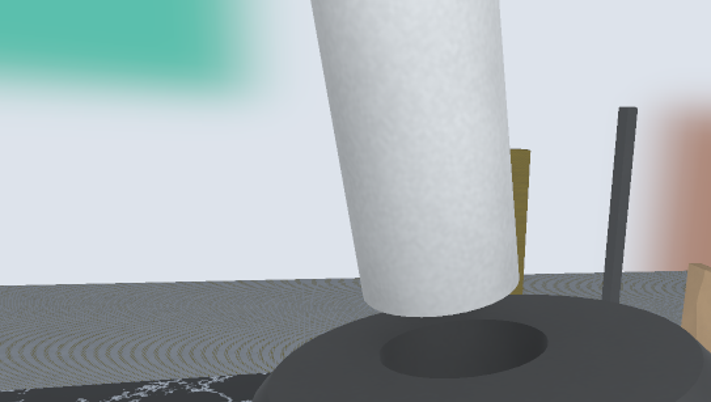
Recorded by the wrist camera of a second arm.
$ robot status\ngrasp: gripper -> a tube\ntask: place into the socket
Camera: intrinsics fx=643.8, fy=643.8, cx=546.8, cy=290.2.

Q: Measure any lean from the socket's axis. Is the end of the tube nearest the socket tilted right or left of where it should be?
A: right
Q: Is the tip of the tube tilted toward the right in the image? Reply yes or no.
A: yes
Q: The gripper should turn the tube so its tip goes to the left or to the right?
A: So the tip goes to the left.
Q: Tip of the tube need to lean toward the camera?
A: Yes
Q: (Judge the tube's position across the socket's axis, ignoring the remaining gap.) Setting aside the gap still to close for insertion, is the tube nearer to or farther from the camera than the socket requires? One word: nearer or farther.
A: farther
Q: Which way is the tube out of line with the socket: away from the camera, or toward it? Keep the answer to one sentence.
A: It is out of line away from the camera.
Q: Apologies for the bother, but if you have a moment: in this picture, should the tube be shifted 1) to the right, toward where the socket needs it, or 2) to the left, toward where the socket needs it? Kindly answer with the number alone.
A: 1
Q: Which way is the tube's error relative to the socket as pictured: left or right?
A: Left
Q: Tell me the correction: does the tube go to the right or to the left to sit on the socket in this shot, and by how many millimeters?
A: To the right, 2.2 millimeters
